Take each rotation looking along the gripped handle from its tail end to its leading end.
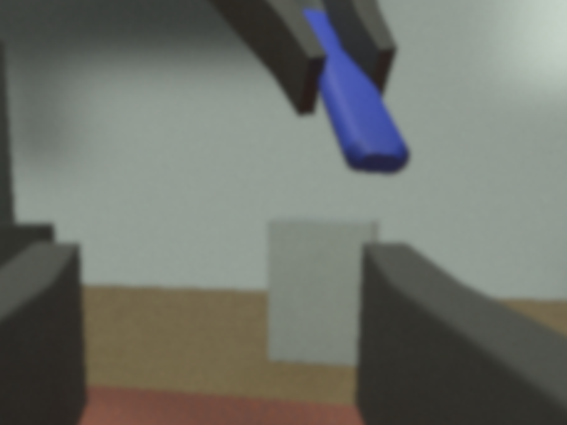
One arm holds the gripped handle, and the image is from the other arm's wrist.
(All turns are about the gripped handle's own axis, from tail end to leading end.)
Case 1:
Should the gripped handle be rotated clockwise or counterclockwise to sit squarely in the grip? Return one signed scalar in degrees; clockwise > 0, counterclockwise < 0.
6.6
